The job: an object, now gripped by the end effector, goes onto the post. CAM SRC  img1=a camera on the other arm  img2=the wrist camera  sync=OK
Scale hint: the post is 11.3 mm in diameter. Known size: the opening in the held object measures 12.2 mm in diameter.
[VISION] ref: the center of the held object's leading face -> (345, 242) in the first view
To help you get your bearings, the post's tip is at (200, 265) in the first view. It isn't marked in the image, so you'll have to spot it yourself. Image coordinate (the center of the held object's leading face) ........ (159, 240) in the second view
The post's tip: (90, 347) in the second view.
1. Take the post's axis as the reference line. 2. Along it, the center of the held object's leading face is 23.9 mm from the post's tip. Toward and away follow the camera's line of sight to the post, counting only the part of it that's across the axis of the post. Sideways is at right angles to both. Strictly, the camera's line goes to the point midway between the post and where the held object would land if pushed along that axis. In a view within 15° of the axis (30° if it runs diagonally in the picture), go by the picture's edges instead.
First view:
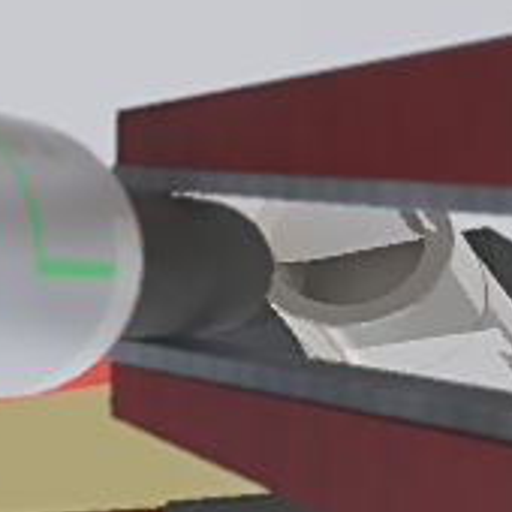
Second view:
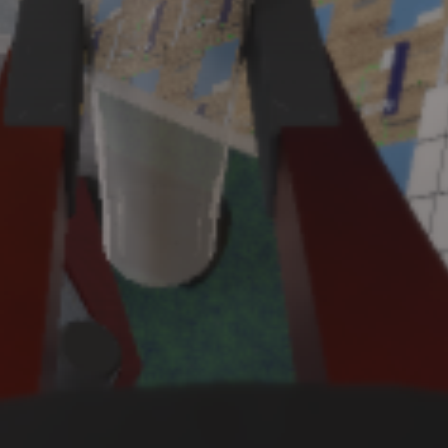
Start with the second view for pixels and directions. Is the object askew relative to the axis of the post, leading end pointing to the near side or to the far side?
Far side
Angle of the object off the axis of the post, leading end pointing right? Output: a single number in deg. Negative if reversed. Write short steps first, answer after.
Leading end at (159, 240)
30 mm back along its center line: (163, 109)
If it were straight, that would be at (243, 113)
The difference has a component of 68.5 px left
At about 7.67 px/mm, that's 68.5 / 7.67 = 8.9 mm
Its tail end leans asin(8.9 / 30) = 17° that way, so its leading end points right
Answer: 17
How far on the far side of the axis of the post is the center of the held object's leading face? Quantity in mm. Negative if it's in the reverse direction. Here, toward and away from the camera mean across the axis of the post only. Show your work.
The second view: leading end at (159, 240), post at (90, 347)
The first view: leading end at (345, 242), post at (200, 265)
Let g be the gap along the axis, d the offset away from the second view's camera, and s the offset to the right in the second view
s ≈ -0.5 mm
In the second view it looks 18.6 mm out along the axis: 0.59 g + 0.81 d = 18.6
In the first view it looks -2.9 mm across the axis (down is positive): -0.6 d - 0.8 s = -2.9
Solving: g = 24.0 mm, d = 5.5 mm
Answer: 5.5
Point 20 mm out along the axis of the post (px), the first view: (272, 270)
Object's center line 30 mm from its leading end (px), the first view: (425, 354)
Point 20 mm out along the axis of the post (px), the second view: (136, 281)
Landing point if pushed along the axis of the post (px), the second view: (103, 322)
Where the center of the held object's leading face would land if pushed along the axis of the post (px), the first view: (265, 234)
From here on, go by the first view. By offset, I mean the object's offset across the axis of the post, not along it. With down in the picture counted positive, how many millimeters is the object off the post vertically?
-3.0 mm
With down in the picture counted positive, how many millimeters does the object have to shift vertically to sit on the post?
3.0 mm
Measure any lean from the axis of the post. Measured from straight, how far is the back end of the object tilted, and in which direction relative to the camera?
2°, toward the camera
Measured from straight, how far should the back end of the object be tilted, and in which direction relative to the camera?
2°, away from the camera
